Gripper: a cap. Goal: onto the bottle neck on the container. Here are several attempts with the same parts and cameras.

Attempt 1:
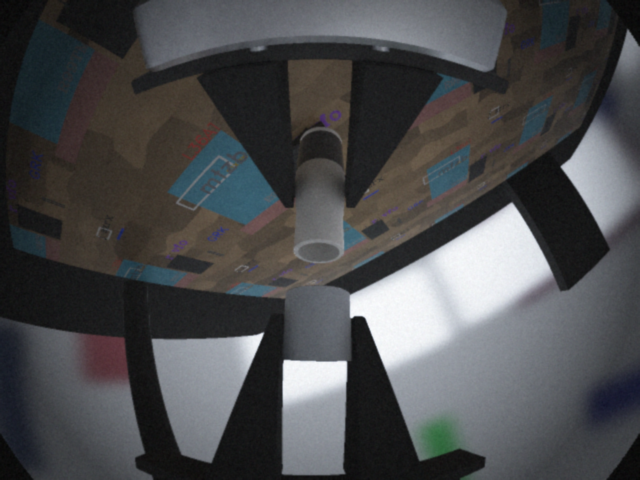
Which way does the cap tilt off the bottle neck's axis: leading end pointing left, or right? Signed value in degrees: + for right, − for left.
0
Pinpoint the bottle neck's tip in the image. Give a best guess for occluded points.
(318, 252)
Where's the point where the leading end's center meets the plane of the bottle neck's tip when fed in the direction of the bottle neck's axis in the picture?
(318, 253)
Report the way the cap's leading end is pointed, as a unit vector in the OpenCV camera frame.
[0.01, -0.86, 0.51]

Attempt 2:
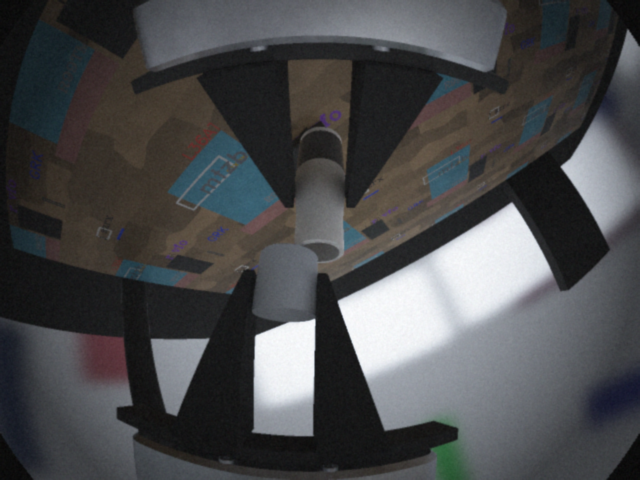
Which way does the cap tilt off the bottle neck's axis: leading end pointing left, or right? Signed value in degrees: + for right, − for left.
1
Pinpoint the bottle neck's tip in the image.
(318, 252)
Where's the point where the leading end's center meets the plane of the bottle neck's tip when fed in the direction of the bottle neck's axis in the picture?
(289, 255)
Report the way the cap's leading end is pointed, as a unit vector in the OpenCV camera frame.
[0.03, -0.85, 0.53]

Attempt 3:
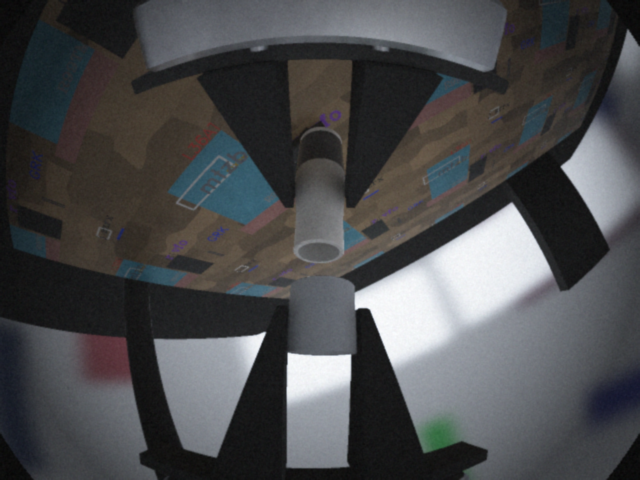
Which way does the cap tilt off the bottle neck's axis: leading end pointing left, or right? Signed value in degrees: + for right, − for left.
0
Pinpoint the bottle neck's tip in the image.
(318, 252)
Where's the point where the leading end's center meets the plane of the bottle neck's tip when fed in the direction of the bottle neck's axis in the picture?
(322, 252)
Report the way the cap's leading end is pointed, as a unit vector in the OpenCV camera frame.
[0.02, -0.84, 0.54]

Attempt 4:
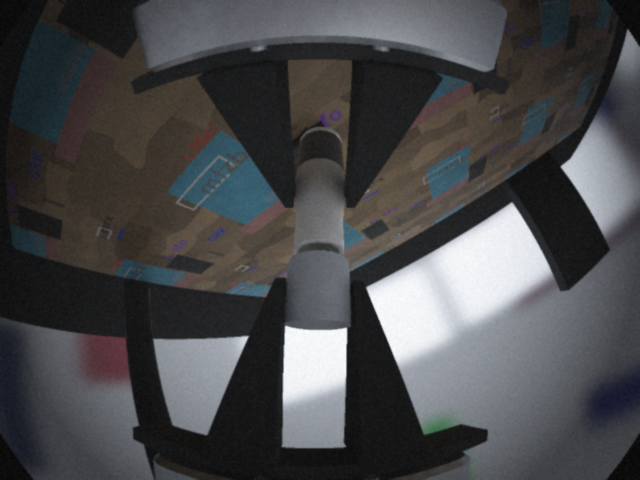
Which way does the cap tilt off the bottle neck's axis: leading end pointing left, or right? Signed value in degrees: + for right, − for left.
0
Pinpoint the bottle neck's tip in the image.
(318, 252)
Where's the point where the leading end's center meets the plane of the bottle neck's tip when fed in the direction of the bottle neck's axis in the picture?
(318, 252)
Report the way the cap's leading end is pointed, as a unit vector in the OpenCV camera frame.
[0.01, -0.86, 0.51]

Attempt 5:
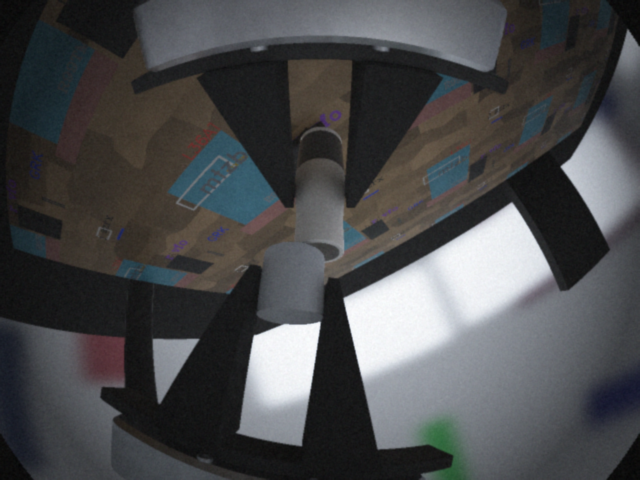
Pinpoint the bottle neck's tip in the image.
(318, 252)
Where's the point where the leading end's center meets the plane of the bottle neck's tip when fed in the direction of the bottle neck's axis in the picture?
(294, 251)
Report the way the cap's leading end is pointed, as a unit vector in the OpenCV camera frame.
[0.01, -0.83, 0.55]

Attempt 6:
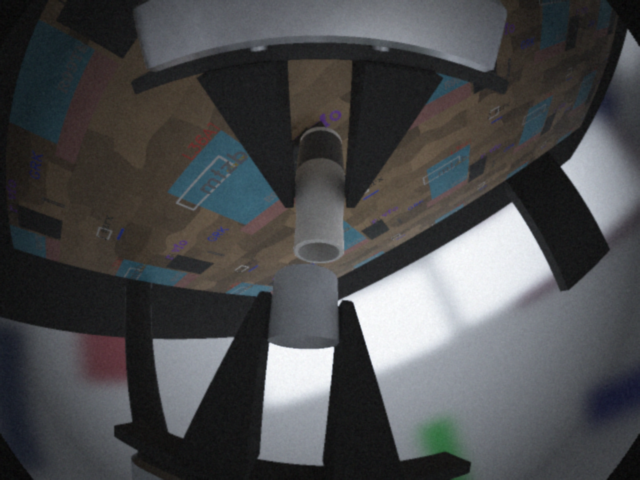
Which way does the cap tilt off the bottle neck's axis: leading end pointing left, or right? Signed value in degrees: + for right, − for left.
0
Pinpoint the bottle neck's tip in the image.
(318, 252)
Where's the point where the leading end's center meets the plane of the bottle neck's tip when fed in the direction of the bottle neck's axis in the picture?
(306, 251)
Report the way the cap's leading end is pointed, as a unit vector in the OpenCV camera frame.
[0.01, -0.80, 0.60]

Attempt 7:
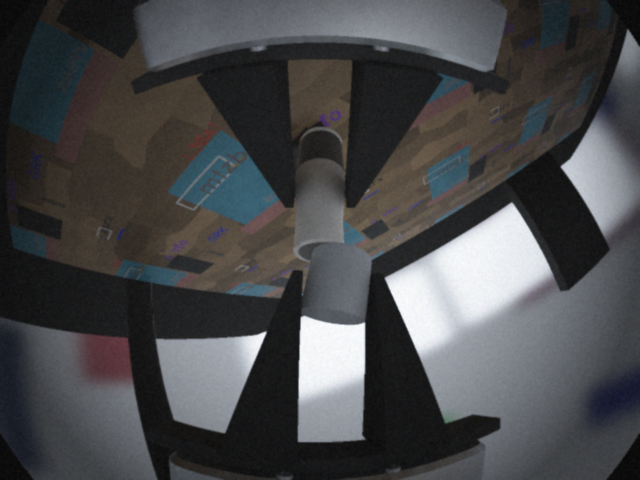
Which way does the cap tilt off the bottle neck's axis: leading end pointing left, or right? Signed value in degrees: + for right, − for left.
10
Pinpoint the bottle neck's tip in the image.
(318, 252)
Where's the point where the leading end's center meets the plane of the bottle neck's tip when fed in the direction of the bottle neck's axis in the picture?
(341, 253)
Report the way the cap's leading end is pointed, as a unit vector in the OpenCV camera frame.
[0.19, -0.84, 0.51]

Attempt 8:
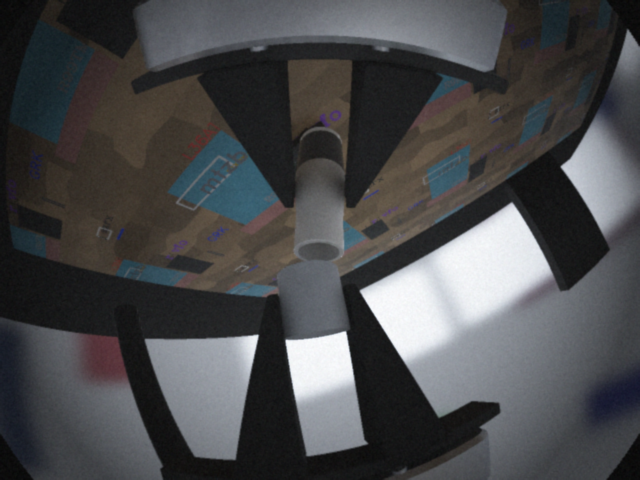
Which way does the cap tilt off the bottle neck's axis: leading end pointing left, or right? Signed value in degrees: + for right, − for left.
-10
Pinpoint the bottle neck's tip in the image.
(318, 252)
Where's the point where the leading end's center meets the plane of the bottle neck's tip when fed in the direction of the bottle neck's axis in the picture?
(308, 253)
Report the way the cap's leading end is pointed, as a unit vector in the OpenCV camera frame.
[-0.17, -0.86, 0.48]
